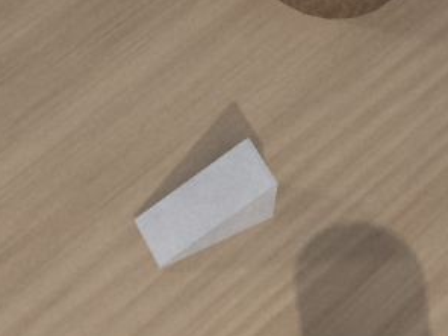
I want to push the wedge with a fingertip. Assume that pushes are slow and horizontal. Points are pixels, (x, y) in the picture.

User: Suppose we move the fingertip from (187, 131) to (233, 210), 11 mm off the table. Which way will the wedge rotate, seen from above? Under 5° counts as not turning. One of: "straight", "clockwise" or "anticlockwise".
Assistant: clockwise
